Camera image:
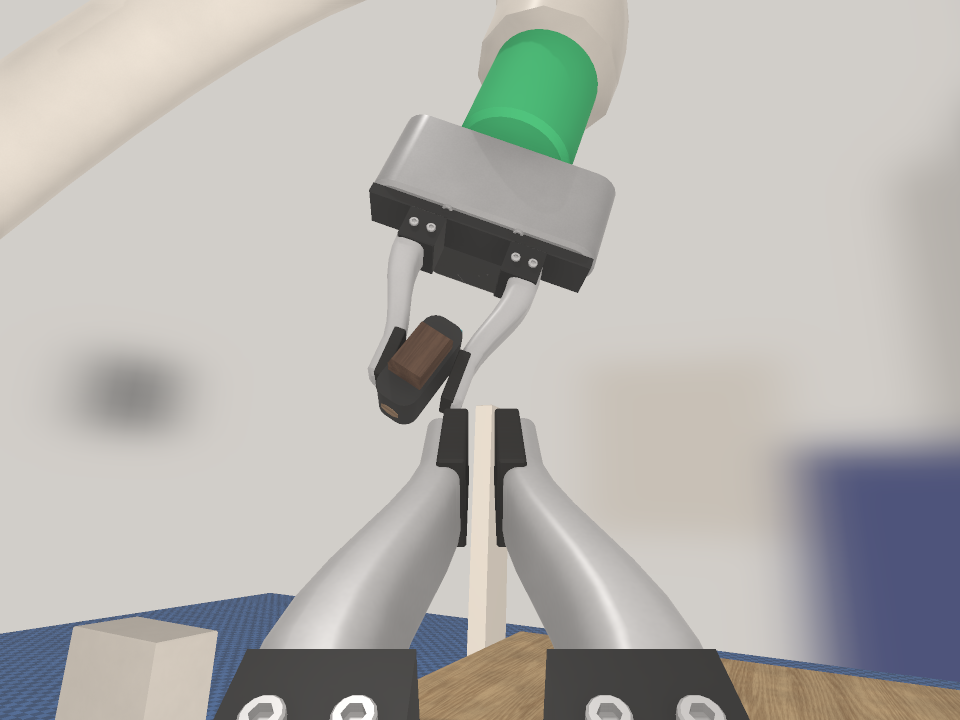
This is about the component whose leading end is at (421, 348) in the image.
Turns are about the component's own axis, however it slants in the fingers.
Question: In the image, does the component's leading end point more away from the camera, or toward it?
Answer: toward

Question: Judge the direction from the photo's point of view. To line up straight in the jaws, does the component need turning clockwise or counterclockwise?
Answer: counterclockwise

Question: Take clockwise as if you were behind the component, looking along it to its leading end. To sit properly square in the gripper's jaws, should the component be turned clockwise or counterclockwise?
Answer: clockwise

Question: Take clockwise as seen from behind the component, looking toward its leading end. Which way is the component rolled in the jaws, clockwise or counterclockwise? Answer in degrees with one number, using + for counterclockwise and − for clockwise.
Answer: 14

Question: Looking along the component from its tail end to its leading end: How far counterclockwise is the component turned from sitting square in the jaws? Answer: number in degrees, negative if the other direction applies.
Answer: 14
